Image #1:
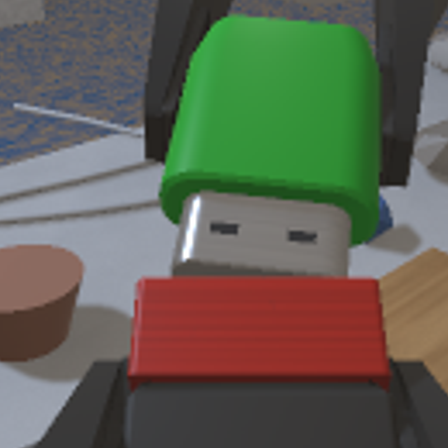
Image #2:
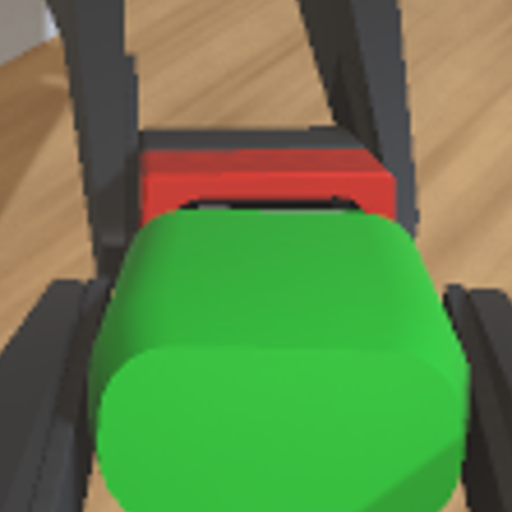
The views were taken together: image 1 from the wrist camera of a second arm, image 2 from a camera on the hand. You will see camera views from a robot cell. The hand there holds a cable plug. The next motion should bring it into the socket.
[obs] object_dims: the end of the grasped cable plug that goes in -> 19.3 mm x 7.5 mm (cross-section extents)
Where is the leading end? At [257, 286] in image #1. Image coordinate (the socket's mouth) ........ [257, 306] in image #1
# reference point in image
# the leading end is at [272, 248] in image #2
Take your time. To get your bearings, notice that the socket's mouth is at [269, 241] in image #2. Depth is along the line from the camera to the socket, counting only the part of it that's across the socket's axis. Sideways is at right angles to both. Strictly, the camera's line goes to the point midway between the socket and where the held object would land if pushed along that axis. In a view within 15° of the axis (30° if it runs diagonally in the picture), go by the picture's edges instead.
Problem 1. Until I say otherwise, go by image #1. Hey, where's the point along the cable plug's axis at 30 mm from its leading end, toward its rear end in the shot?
[283, 87]
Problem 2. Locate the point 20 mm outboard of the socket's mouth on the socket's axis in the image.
[255, 158]
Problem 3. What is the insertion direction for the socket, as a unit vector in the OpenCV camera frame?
[0.00, 0.72, -0.70]
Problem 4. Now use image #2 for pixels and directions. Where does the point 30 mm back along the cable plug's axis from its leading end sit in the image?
[277, 388]
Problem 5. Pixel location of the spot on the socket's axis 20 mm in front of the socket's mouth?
[304, 317]
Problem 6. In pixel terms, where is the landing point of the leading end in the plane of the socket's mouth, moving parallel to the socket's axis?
[268, 241]
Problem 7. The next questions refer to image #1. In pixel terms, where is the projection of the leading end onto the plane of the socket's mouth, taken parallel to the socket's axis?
[258, 306]
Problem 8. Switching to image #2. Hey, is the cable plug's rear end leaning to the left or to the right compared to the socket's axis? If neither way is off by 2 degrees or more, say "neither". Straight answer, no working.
Left
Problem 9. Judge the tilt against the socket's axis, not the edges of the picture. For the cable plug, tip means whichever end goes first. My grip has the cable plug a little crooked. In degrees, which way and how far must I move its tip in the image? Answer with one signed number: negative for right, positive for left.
7°
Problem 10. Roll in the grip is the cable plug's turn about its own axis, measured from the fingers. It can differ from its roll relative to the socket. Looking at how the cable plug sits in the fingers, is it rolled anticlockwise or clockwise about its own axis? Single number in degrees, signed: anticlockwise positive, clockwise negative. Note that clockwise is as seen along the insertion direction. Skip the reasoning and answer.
0
